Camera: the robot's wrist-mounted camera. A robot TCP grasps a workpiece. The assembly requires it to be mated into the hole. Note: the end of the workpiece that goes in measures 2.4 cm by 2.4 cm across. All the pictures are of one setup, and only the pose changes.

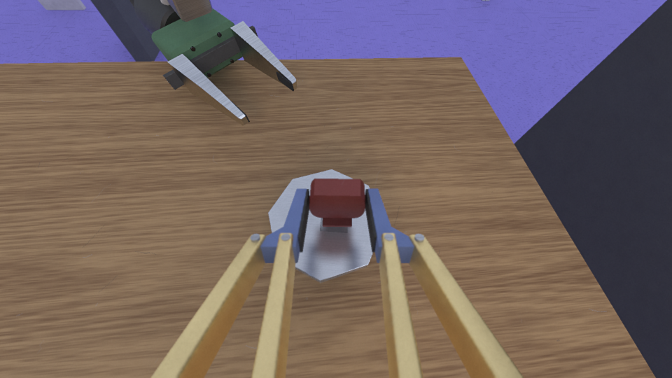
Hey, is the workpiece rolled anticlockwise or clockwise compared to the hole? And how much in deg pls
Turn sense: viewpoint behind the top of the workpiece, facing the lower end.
anticlockwise, 4°

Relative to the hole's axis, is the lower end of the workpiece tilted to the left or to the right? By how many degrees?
right, 1°

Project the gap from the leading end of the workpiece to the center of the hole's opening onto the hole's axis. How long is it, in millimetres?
13 mm

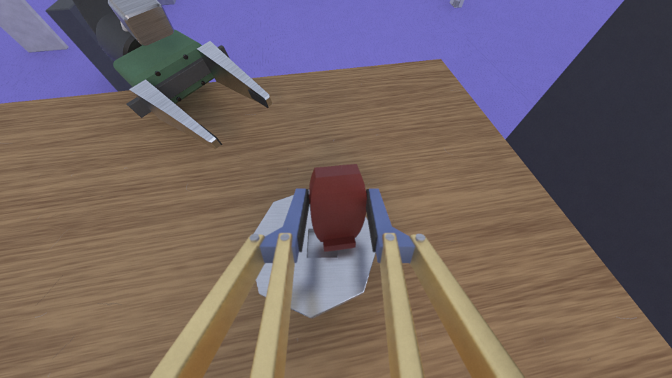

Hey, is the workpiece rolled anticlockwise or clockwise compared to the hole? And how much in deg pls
anticlockwise, 8°

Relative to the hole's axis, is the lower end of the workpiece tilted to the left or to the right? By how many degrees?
left, 2°

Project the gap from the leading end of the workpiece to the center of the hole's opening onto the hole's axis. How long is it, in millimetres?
5 mm

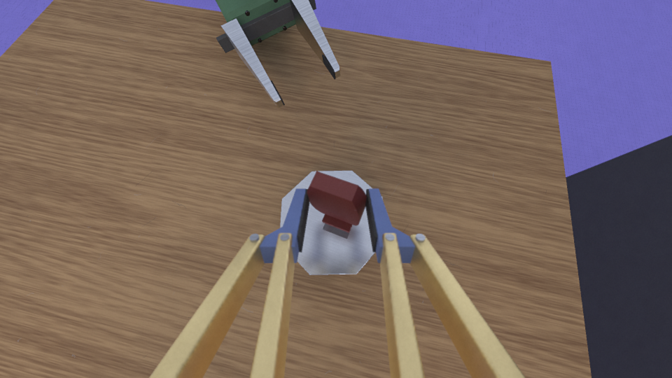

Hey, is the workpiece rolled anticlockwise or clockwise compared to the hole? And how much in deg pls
clockwise, 1°

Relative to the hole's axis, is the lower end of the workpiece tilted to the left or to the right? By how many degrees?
right, 5°

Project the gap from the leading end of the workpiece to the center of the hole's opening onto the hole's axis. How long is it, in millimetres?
Hard to tell from nearly end-on: about 9 to 32 mm. A look from the side would help.

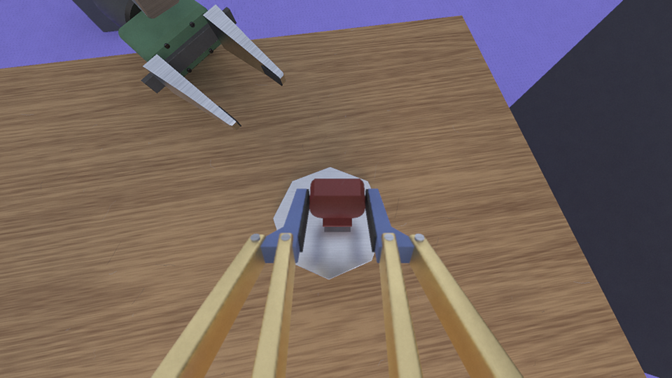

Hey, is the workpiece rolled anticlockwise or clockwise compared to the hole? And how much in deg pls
0°

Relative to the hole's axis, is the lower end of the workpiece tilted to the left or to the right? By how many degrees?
0°

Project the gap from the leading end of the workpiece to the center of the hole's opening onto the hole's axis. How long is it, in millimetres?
Hard to tell from nearly end-on: about 8 to 31 mm. A look from the side would help.

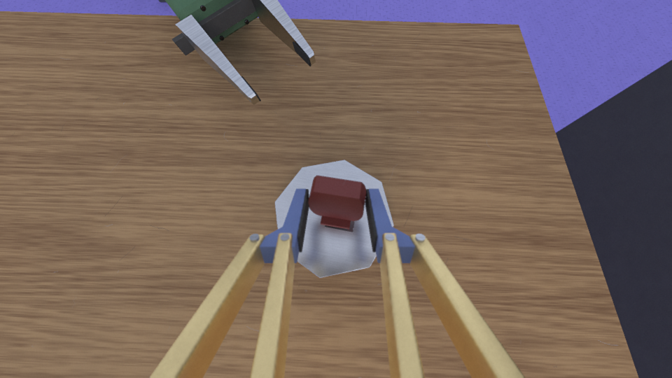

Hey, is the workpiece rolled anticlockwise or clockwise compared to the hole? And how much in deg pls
anticlockwise, 2°

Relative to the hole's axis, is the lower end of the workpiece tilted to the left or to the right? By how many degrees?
0°

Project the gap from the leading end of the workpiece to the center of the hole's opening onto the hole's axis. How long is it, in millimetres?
Hard to tell from nearly end-on: about 0 to 14 mm. A look from the side would help.

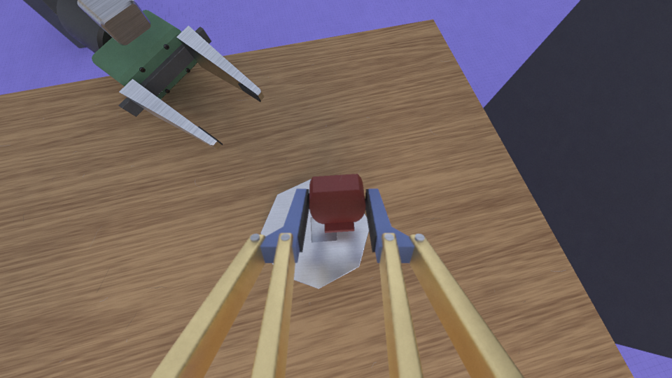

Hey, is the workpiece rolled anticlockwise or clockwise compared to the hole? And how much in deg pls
clockwise, 1°

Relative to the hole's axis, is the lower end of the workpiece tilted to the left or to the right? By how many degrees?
right, 2°

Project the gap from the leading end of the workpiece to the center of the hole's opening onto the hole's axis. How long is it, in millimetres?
Hard to tell from nearly end-on: about 17 to 41 mm. A look from the side would help.
